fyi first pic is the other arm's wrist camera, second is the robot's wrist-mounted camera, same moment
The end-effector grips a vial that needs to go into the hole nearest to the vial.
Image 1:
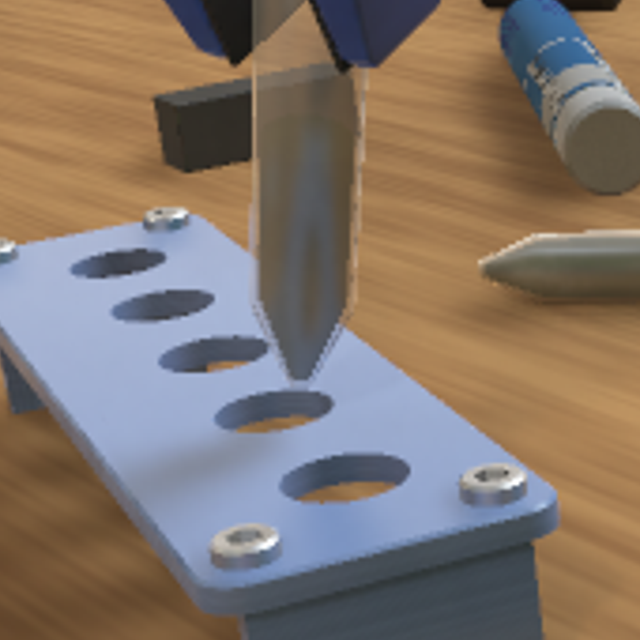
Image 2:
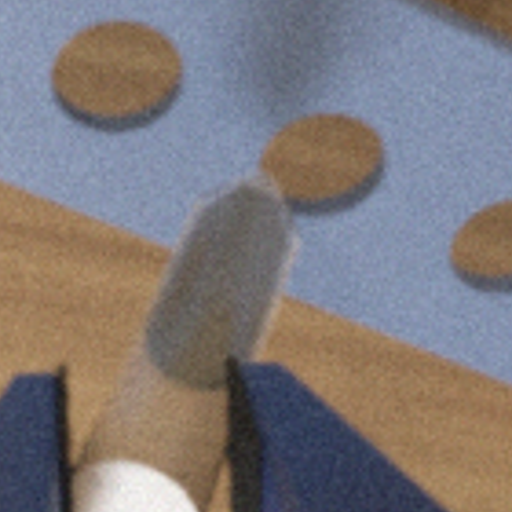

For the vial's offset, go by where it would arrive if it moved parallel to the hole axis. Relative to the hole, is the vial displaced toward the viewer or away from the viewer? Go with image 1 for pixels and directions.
Toward the viewer

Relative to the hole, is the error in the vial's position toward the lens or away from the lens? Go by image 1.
Toward the lens

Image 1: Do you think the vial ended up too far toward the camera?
Yes

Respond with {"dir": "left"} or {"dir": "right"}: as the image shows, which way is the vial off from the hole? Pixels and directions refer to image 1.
{"dir": "right"}

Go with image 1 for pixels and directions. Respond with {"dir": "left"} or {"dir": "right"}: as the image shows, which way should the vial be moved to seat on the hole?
{"dir": "left"}

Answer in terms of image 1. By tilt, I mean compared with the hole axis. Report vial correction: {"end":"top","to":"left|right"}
{"end":"top","to":"left"}

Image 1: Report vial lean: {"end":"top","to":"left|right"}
{"end":"top","to":"right"}

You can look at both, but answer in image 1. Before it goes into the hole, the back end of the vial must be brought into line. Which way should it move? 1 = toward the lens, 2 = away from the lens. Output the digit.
2
